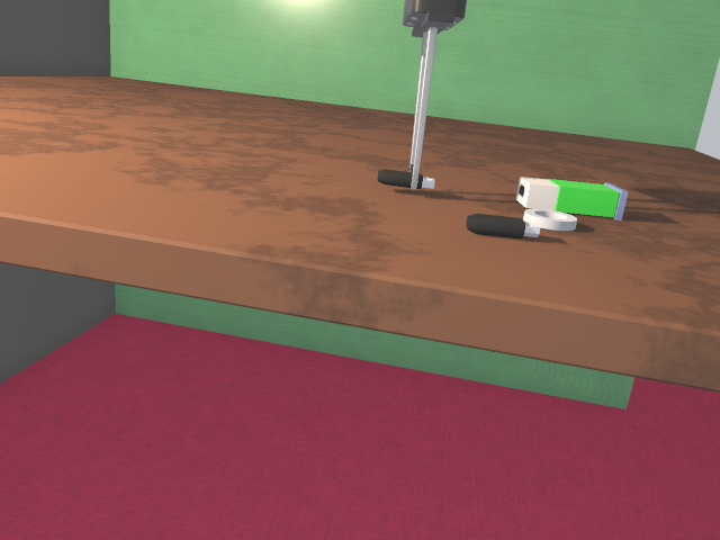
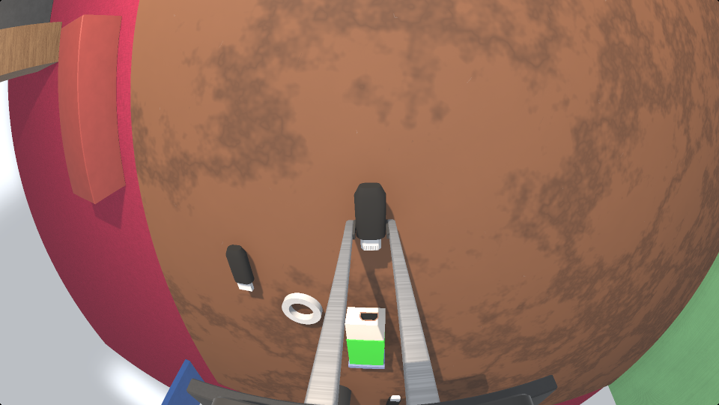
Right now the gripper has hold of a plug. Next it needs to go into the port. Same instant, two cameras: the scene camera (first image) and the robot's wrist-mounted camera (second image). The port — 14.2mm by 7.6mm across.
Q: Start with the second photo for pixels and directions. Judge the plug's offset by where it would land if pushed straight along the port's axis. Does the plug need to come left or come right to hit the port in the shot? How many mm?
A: Left, 2.5 mm
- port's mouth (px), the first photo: (521, 190)
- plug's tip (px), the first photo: (433, 183)
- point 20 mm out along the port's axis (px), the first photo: (497, 188)
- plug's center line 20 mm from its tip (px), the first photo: (409, 180)
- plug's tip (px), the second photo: (371, 247)
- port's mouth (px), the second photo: (368, 316)
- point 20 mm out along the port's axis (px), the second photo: (368, 301)
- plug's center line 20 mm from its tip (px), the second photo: (370, 222)
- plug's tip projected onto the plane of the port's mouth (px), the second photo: (371, 315)
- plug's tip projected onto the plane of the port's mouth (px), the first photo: (520, 192)

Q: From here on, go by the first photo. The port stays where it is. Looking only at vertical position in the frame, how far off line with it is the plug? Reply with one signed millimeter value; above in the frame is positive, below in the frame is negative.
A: -1.4 mm

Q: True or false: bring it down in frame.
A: False

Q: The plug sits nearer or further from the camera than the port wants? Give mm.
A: Further, 2.7 mm.

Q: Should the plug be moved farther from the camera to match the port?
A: No
